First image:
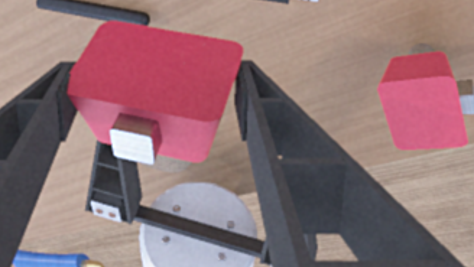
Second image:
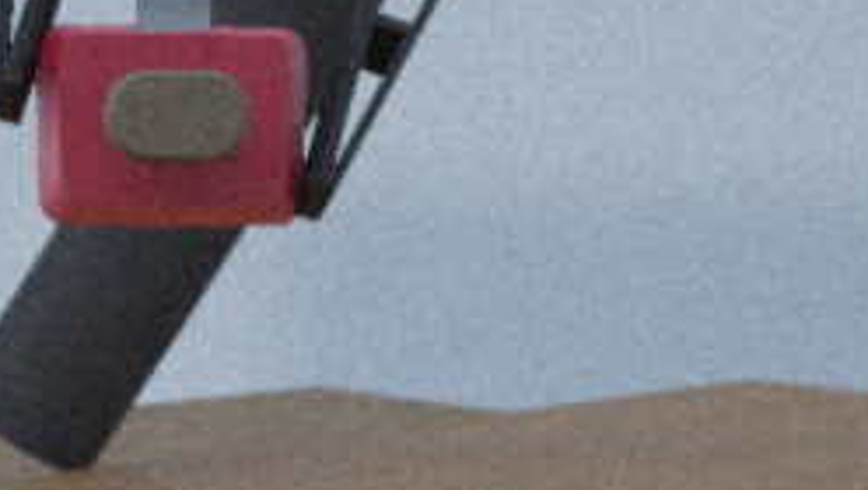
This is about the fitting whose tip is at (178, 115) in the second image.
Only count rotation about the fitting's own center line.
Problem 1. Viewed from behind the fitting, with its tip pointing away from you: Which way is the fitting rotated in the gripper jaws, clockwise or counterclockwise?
Clockwise
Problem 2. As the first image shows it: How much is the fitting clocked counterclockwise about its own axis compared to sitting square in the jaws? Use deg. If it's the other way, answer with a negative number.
-16.8
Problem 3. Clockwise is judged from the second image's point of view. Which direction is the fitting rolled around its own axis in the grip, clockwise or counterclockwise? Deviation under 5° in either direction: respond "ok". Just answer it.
Counterclockwise
